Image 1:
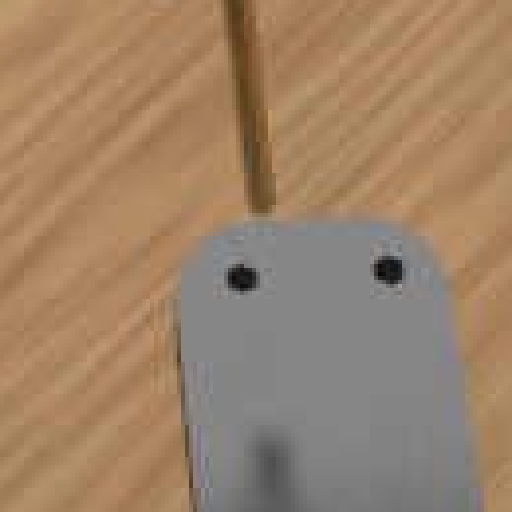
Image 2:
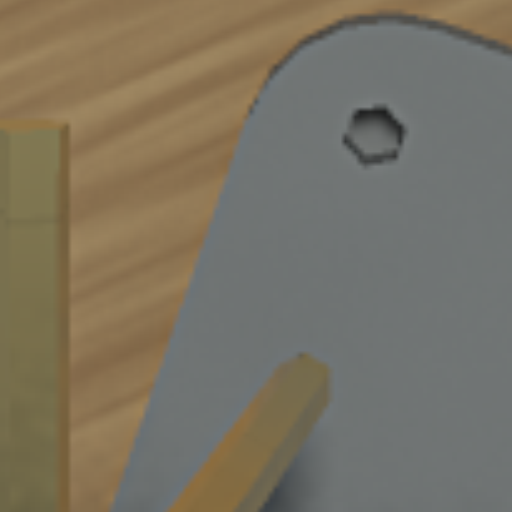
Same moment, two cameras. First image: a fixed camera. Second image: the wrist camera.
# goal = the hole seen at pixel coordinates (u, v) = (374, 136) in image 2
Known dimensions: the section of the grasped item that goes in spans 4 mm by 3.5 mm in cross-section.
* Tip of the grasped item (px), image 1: (260, 203)
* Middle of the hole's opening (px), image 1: (242, 278)
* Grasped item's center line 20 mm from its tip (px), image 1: (251, 121)
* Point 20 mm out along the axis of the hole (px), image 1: (249, 200)
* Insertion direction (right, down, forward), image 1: [-0.04, 0.68, 0.73]
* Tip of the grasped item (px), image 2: (305, 382)
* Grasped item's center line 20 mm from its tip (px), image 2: (253, 455)
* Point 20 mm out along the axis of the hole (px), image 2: (370, 180)
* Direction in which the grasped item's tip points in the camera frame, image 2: [0.23, 0.03, 0.97]
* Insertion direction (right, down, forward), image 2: [0.11, 0.02, 0.99]
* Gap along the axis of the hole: 36.5 mm
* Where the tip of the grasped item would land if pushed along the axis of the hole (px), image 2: (322, 270)
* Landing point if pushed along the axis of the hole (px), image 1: (247, 348)

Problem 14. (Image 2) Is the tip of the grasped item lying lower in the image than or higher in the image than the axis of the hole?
Lower

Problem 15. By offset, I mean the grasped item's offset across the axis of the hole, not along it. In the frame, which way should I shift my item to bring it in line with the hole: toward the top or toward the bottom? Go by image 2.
top

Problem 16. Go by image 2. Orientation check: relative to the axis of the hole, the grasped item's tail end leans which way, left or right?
Left

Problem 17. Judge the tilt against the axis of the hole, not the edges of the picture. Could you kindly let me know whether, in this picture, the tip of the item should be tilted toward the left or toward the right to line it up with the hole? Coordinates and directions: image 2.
The tip should be tilted toward the left.

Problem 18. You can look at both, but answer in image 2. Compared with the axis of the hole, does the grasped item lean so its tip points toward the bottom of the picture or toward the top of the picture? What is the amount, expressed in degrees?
1° down

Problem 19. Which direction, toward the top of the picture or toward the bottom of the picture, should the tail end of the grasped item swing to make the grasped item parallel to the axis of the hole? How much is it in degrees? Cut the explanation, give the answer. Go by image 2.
1° down

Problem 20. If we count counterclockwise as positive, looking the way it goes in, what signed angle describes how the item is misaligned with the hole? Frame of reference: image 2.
19°

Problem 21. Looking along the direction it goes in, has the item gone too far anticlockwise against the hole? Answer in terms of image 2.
Yes
